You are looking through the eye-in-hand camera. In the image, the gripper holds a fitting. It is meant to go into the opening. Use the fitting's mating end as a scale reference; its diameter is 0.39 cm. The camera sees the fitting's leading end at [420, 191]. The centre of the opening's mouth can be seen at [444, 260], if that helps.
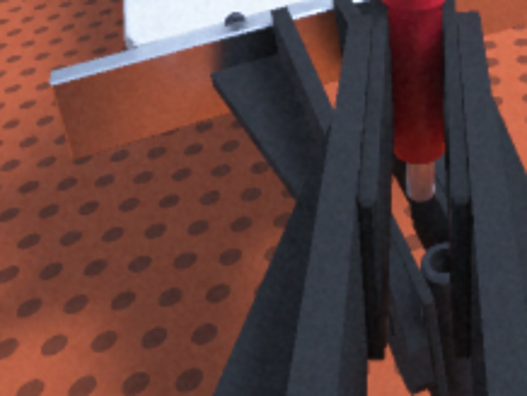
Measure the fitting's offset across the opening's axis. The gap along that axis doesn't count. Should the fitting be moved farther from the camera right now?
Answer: No
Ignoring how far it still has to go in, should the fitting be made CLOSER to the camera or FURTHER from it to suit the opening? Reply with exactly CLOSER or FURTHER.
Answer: CLOSER
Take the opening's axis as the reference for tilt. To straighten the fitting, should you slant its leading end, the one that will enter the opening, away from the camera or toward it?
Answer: toward
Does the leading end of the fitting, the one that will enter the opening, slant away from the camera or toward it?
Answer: away
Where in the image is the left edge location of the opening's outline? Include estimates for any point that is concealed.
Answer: [429, 262]
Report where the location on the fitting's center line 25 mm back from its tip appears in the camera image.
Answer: [416, 41]
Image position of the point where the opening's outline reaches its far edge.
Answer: [443, 248]
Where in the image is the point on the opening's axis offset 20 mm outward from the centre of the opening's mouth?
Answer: [429, 142]
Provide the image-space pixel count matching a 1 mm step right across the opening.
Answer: 7.2
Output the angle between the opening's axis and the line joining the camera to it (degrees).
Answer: 44.7°
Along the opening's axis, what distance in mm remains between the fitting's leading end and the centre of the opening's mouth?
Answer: 9.5 mm
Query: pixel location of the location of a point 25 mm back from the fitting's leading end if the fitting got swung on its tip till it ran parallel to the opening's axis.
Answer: [400, 36]
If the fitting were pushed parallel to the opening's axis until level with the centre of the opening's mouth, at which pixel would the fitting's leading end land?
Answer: [427, 244]
